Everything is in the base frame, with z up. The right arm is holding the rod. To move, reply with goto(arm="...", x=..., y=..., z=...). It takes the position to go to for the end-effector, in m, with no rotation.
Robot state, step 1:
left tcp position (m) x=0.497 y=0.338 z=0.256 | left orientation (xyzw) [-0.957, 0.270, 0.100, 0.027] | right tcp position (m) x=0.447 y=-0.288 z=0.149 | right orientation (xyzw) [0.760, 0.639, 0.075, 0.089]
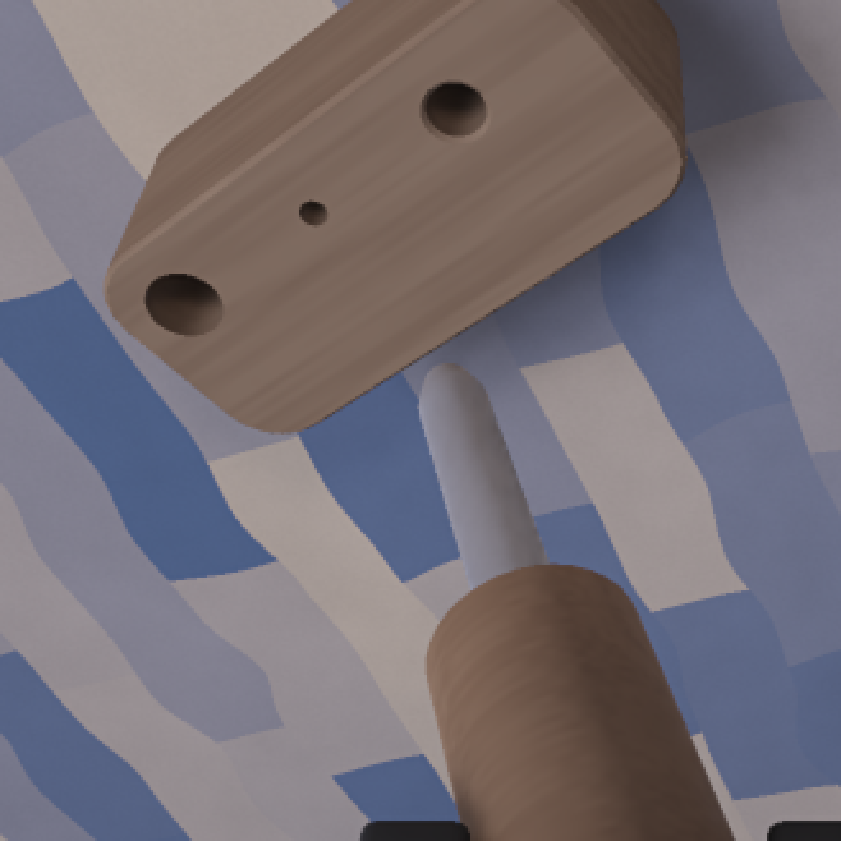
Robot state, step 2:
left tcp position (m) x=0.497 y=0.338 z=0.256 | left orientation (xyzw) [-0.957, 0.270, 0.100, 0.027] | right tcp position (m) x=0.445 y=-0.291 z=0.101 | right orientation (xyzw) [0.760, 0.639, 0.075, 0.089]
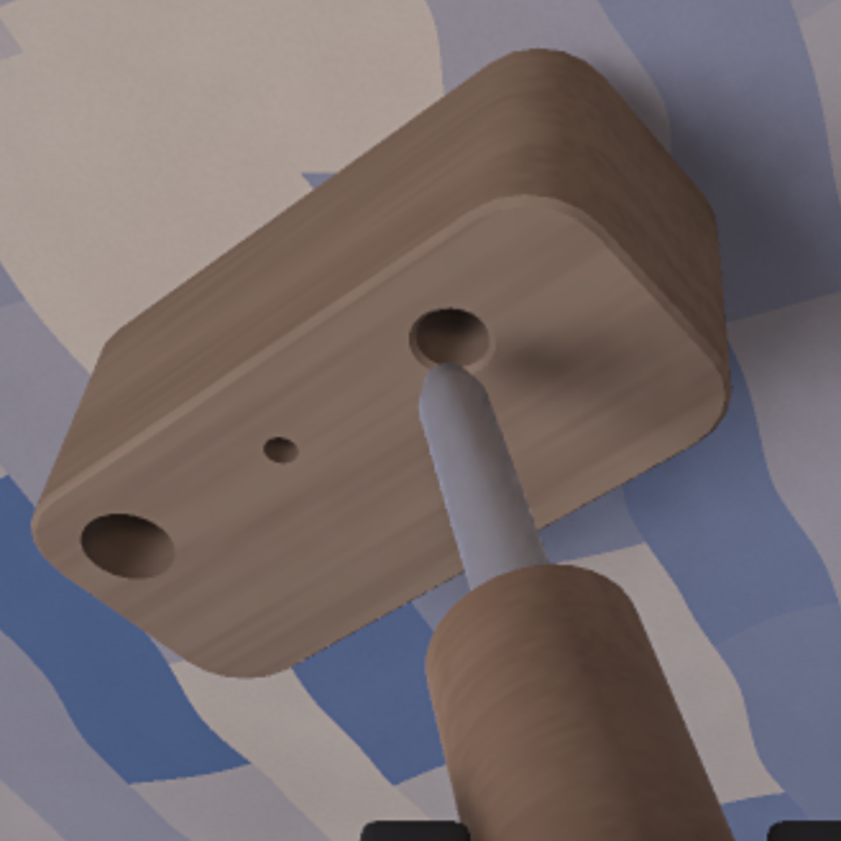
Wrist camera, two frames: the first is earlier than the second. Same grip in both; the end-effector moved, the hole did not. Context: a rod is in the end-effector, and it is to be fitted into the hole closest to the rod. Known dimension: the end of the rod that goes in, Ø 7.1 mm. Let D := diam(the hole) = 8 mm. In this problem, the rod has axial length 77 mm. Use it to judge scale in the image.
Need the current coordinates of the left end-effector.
x=0.497 y=0.338 z=0.256
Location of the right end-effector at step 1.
x=0.447 y=-0.288 z=0.149
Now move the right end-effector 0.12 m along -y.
goto(arm="right", x=0.445, y=-0.411, z=0.101)
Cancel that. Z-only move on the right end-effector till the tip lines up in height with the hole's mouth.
goto(arm="right", x=0.445, y=-0.291, z=0.094)
